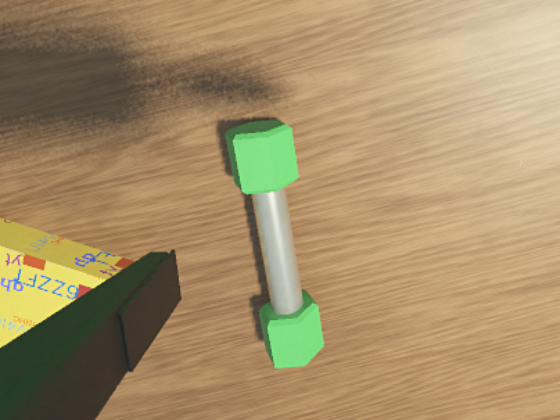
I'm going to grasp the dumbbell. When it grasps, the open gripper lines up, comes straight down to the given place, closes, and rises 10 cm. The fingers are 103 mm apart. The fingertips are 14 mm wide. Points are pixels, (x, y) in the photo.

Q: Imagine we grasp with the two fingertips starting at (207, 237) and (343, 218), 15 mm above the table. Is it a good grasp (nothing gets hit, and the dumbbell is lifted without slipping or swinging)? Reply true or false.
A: true
